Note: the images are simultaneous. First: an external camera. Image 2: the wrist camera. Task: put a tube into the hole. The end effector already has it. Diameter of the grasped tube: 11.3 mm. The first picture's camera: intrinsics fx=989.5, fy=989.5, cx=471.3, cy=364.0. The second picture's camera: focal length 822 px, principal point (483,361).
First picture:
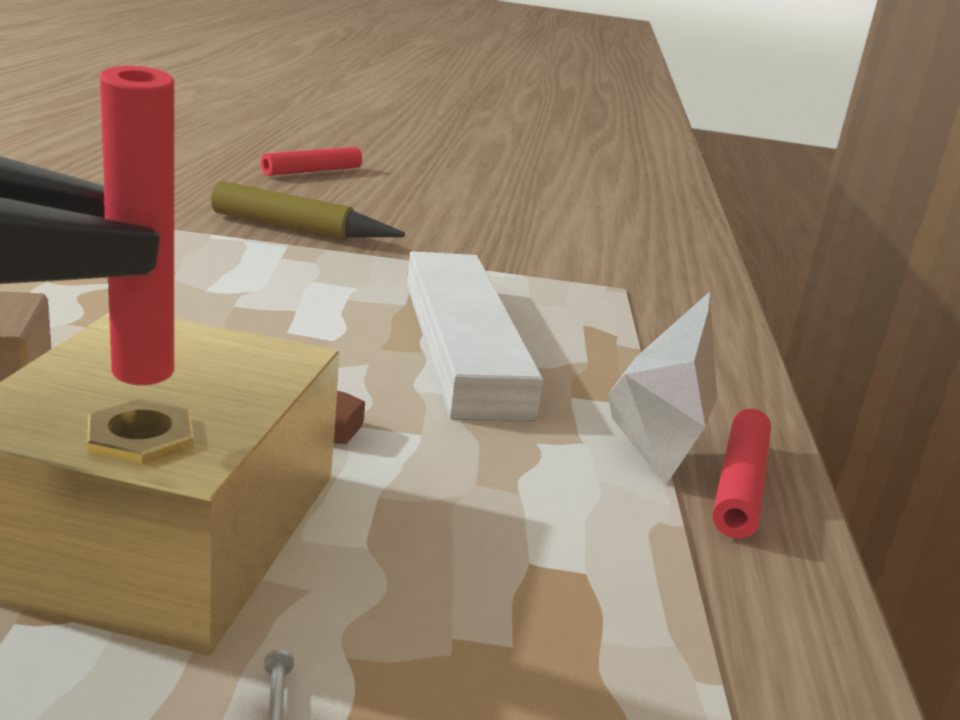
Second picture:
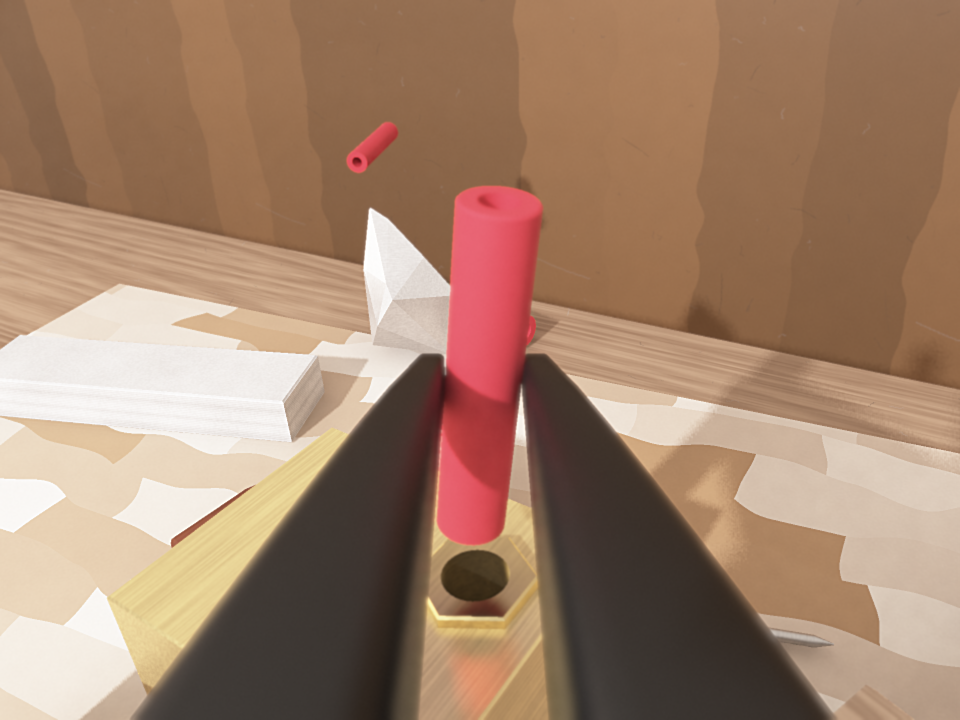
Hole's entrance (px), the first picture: (140,424)
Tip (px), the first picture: (143,368)
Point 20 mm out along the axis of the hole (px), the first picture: (138,328)
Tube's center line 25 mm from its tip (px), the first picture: (140,249)
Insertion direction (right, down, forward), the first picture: [-0.12, 0.90, 0.42]
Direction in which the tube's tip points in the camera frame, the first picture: [-0.16, 0.84, 0.52]
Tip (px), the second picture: (470,520)
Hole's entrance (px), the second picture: (475,574)
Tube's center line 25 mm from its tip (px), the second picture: (482,395)
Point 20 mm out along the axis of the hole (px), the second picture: (467,485)
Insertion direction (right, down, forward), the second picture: [0.05, 0.85, 0.53]
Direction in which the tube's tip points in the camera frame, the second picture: [-0.07, 0.84, 0.53]
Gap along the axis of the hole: 12 mm
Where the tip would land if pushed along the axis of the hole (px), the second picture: (474,571)
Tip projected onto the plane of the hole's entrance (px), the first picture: (144,423)
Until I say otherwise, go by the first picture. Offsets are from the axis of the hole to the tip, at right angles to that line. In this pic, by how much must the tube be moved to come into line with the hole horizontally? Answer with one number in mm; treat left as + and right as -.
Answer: +1 mm
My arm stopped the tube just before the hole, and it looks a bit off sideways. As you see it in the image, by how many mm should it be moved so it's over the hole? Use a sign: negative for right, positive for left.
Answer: +1 mm
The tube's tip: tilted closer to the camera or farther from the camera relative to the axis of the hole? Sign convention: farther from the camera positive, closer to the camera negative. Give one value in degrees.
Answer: 7
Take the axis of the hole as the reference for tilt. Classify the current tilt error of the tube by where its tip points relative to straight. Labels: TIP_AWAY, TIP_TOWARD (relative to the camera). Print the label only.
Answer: TIP_AWAY
